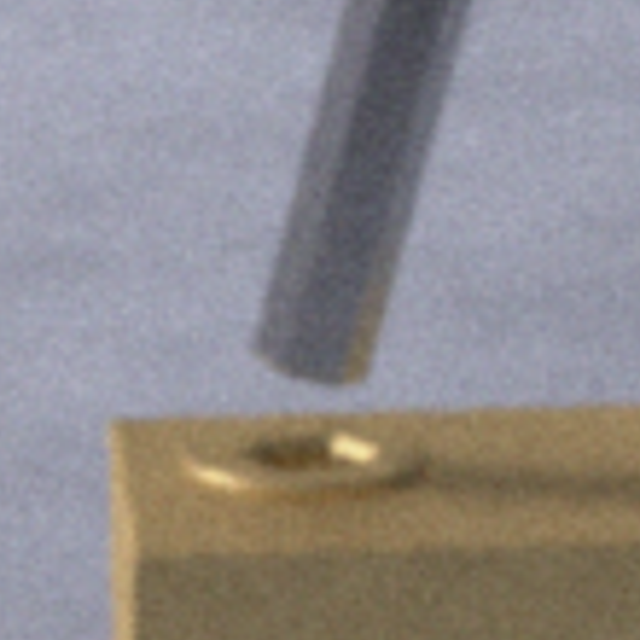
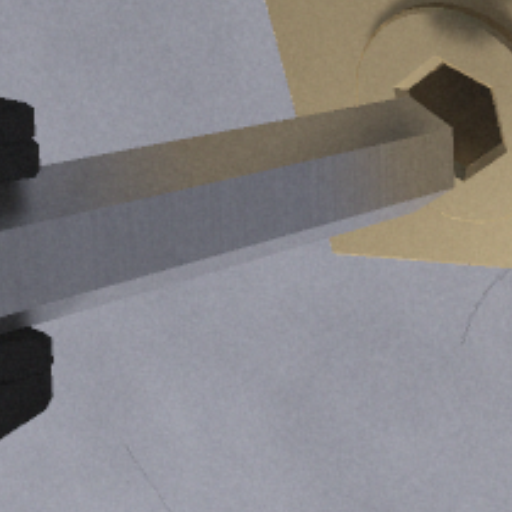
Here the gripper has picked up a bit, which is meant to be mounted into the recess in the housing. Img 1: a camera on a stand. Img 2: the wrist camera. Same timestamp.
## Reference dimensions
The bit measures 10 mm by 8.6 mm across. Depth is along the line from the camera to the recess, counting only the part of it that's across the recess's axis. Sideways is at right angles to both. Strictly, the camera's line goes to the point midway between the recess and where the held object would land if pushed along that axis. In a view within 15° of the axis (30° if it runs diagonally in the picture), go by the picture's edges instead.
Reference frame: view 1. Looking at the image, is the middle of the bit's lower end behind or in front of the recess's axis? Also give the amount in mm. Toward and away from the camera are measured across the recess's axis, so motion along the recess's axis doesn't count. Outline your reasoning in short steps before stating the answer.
View 1: tip at (306, 371), recess at (306, 453)
View 2: tip at (416, 153), recess at (449, 119)
Let g be the gap along the axis, d the offset away from view 1's camera, and s the offset to the right in view 1
s ≈ 0.1 mm
In view 1 it looks 6.8 mm out along the axis: 0.97 g + 0.26 d = 6.8
In view 2 it looks 0.6 mm across the axis (down is positive): -0.57 d - 0.82 s = 0.6
Solving: g = 7.3 mm, d = -1.2 mm
=> 1.2 mm in front

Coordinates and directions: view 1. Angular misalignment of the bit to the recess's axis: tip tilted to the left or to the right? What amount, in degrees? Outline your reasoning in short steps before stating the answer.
Tip at (306, 371)
30 mm back along its center line: (402, 26)
If it were straight, that would be at (303, 17)
The difference has a component of 98.6 px to the right
At about 12.3 px/mm, that's 98.6 / 12.3 = 8.0 mm
Its rear end leans asin(8.0 / 30) = 15° that way, so its tip points to the left
=> 15 degrees left

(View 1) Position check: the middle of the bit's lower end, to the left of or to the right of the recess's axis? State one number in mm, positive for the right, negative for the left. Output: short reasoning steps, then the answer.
Tip at (306, 371), recess at (306, 453)
Gap along the axis ≈ 7.4 mm
Pushed straight in, it lands at (307, 456)
Its miss has a component of 0.9 px to the right
Scale that way ≈ 11.98 px/mm
Offset = 0.9 / 11.98 = 0.1 mm
=> 0.1

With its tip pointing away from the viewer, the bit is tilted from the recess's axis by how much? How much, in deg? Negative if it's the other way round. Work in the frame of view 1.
-3
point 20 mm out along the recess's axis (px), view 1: (304, 221)
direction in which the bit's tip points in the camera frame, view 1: [-0.23, 0.95, 0.21]
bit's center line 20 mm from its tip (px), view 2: (254, 192)
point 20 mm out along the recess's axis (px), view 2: (317, 218)
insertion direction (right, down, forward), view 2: [0.56, -0.38, 0.74]
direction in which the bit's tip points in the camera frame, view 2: [0.62, -0.11, 0.77]
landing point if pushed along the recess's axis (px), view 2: (460, 119)
